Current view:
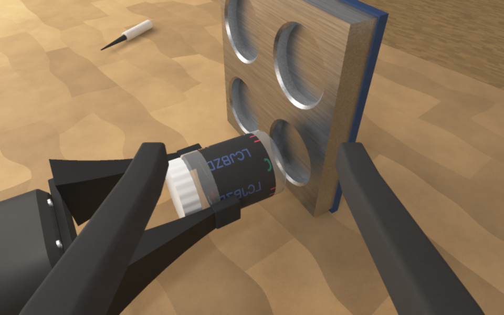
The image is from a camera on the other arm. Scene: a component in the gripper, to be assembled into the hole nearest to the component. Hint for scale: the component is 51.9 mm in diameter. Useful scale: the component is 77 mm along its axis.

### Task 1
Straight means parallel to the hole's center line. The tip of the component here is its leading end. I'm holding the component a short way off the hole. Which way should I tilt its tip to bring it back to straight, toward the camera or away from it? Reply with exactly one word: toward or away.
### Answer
away
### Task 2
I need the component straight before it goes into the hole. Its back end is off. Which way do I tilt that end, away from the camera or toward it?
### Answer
Toward the camera.
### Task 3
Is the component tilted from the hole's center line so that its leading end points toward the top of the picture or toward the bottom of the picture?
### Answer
down
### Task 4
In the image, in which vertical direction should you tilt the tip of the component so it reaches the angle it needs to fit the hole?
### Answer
Up
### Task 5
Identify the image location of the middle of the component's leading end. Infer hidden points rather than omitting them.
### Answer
[269, 161]
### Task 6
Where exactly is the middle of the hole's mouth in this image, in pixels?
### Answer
[288, 153]
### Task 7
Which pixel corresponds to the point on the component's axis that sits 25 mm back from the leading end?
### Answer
[240, 171]
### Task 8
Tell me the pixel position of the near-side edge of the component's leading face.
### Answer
[281, 156]
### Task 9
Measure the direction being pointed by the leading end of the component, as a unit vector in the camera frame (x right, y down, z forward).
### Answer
[0.89, -0.31, 0.34]
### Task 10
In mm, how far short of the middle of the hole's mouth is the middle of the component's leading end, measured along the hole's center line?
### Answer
18 mm
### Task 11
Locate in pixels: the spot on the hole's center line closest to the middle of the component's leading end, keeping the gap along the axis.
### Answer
[269, 160]
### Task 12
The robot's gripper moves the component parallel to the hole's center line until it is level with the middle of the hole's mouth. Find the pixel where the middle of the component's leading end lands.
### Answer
[288, 153]
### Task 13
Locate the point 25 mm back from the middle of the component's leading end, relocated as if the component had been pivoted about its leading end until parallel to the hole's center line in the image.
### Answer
[241, 172]
